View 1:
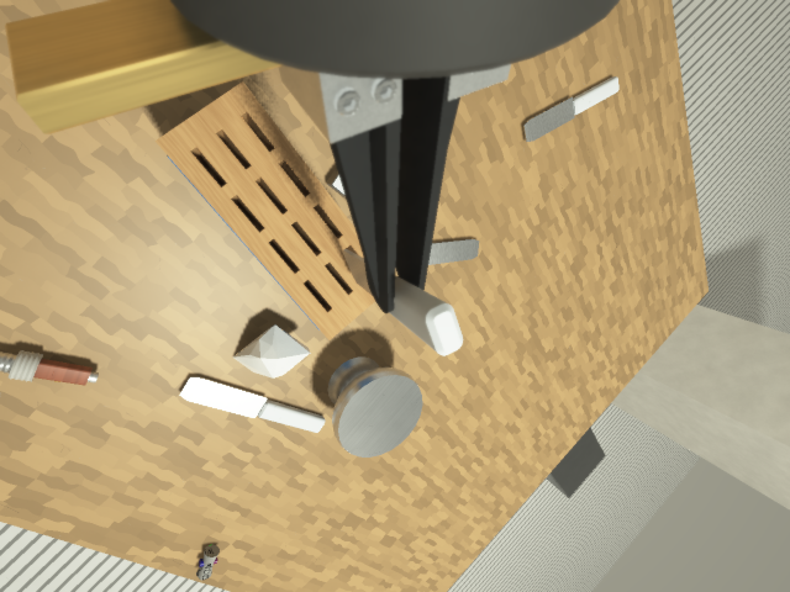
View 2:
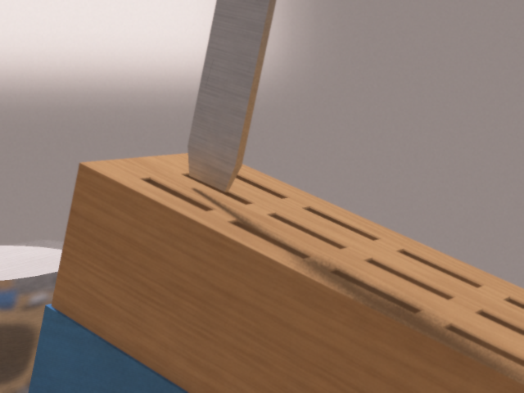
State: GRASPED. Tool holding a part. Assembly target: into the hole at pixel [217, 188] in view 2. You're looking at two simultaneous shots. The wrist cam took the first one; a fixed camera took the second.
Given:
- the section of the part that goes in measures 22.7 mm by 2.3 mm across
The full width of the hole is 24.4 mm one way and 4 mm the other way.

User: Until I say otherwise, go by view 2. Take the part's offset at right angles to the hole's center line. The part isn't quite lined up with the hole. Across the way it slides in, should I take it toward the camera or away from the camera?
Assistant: away
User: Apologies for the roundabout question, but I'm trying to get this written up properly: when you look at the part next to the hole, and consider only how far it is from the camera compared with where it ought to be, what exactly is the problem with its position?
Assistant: It's too close to the camera
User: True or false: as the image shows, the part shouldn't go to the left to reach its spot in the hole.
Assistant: True
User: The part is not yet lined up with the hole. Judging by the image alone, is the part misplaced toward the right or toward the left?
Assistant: Toward the left
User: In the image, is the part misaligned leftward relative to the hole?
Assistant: Yes
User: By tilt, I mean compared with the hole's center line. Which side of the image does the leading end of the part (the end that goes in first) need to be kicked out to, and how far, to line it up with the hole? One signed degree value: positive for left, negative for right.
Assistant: 2°
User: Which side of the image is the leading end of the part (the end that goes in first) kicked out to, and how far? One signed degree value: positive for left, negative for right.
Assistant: -2°
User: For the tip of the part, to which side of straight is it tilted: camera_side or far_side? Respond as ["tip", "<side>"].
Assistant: ["tip", "camera_side"]
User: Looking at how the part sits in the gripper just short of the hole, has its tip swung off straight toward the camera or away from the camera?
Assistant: Its tip has swung 6° toward the camera.
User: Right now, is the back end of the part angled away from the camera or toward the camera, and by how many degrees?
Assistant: Away from the camera, 6 degrees
